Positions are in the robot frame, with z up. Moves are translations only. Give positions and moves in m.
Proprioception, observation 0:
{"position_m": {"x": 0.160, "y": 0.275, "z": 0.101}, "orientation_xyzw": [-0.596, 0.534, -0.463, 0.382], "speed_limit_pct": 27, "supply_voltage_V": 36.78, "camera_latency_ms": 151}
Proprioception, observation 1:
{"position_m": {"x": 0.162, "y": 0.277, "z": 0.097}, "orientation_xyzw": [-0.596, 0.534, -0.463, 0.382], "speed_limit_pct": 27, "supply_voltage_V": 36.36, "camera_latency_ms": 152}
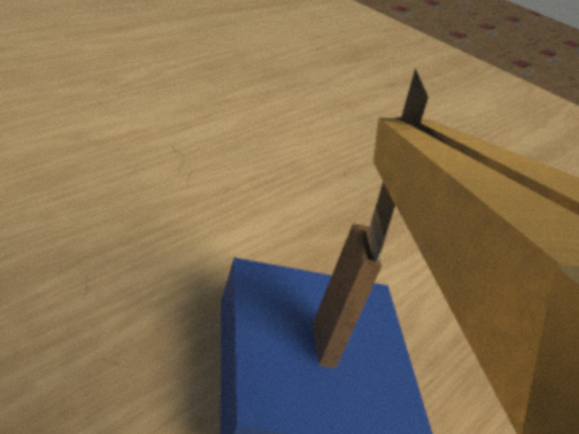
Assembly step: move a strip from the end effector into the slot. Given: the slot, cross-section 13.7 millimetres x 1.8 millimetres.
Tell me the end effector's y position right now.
0.277
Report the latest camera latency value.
152 ms
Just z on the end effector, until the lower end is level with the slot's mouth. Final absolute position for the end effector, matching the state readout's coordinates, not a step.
{"x": 0.162, "y": 0.277, "z": 0.096}
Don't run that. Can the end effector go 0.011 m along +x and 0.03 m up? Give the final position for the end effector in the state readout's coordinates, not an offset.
{"x": 0.173, "y": 0.277, "z": 0.127}
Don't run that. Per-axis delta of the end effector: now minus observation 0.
{"x": 0.002, "y": 0.002, "z": -0.004}
